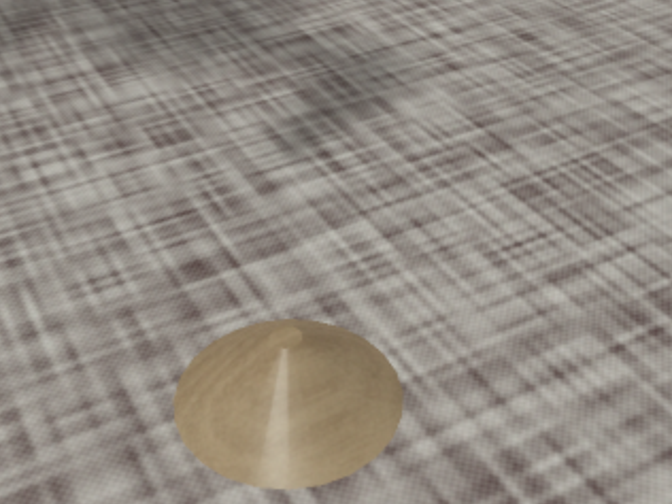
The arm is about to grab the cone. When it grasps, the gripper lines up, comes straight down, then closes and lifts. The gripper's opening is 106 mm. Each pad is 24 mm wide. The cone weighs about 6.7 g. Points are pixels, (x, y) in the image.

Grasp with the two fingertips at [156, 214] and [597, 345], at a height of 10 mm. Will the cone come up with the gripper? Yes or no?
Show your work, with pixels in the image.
Way in: clear.
Between the pads: nothing. They close 6 mm short of it.
Answer: No
